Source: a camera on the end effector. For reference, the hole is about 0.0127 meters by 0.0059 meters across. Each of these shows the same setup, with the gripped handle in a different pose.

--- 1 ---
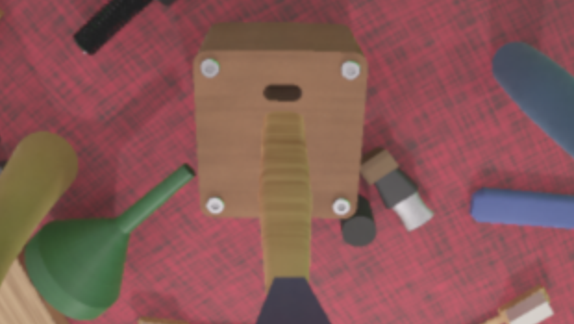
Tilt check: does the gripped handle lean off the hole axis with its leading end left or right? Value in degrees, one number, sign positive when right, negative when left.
0
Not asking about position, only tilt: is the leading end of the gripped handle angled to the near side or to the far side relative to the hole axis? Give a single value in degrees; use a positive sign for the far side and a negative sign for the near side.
0
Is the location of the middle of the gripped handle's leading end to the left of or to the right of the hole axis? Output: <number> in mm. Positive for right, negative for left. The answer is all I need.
0.0
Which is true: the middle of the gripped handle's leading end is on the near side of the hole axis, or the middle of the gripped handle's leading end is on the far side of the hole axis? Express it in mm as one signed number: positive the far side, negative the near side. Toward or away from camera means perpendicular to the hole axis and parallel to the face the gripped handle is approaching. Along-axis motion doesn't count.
0.0
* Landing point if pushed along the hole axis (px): [282, 92]

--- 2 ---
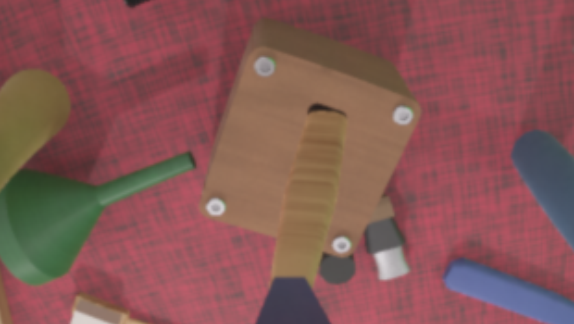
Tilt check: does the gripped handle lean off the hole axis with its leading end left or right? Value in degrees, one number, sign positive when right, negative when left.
8
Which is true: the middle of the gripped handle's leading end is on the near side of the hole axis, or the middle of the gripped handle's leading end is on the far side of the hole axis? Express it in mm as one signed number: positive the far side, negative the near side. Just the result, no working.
-3.1
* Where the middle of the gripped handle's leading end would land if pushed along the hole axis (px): [325, 106]

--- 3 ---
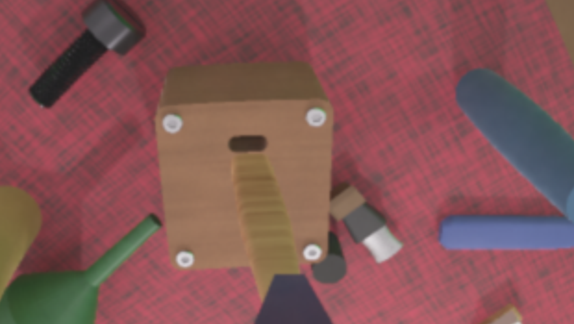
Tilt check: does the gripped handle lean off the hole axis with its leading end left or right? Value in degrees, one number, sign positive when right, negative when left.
-2
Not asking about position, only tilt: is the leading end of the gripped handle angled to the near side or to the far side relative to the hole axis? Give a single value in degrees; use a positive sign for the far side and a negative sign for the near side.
6
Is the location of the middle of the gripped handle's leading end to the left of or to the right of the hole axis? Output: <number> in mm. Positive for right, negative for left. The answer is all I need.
-0.1
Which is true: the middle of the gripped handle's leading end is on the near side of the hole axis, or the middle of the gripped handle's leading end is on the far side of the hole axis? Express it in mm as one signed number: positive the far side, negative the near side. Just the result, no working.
-0.2
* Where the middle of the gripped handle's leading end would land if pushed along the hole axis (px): [247, 143]

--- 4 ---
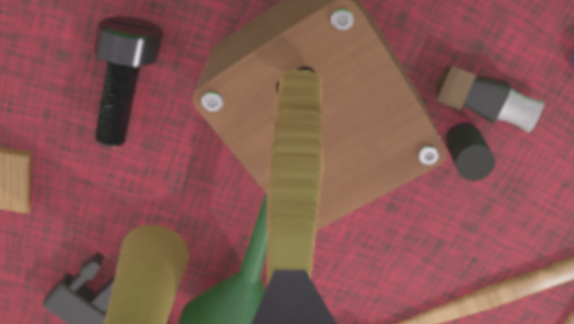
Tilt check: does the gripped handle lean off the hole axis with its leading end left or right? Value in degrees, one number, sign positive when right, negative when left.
2
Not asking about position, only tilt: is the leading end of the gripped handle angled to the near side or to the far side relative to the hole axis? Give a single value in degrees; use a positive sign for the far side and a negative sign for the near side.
-4
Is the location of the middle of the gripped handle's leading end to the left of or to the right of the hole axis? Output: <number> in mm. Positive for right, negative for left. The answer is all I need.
1.6
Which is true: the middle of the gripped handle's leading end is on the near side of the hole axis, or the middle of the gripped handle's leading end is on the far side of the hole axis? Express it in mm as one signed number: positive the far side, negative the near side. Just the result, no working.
-2.6
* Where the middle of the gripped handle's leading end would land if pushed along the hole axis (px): [301, 73]

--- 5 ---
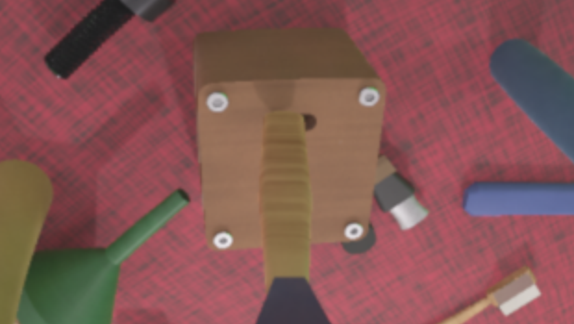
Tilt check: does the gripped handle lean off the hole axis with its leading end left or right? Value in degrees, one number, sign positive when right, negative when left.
6
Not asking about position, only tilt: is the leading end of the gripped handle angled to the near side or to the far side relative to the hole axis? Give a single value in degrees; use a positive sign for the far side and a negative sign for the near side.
9
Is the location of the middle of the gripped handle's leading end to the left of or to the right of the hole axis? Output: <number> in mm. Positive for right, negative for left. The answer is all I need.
-2.7
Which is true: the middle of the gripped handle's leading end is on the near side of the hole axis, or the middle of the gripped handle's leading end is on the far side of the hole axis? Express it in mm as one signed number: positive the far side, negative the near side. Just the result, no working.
-4.6
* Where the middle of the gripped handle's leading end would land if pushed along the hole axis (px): [282, 113]

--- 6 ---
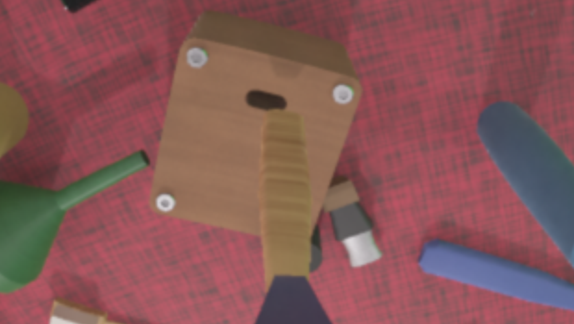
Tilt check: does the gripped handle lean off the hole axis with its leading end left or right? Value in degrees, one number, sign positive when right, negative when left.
0
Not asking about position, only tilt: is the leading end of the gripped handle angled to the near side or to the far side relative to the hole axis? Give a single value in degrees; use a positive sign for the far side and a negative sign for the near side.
0
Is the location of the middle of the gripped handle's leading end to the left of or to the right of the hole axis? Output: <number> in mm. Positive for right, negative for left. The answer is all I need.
5.1
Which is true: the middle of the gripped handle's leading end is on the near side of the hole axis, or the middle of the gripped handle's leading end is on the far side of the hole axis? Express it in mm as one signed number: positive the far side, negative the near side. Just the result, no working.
1.7
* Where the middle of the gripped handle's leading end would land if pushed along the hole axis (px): [283, 106]

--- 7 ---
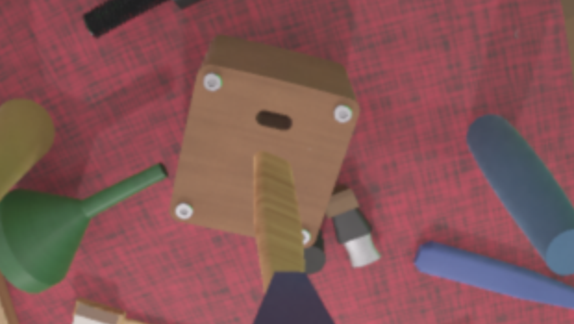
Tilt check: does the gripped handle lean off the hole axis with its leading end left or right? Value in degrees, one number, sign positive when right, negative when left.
-2
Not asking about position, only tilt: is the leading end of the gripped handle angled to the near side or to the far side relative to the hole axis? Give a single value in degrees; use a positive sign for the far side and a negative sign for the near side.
6
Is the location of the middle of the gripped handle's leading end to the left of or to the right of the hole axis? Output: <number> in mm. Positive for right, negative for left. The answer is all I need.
-0.5
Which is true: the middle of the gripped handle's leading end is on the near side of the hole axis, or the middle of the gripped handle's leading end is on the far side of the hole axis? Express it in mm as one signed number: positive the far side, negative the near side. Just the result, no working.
2.2
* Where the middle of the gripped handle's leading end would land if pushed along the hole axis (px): [272, 126]

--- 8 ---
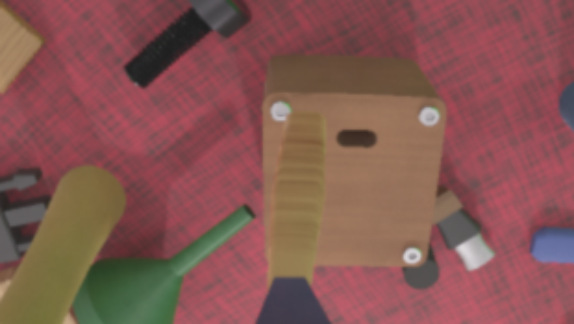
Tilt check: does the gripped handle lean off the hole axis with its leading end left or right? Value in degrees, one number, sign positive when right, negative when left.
3
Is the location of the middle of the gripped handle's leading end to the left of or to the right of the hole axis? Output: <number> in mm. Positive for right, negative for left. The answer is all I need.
-13.8
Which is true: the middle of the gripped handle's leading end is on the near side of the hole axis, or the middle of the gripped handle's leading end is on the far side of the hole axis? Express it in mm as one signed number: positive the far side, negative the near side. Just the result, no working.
-11.5
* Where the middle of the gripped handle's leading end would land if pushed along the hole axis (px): [305, 110]
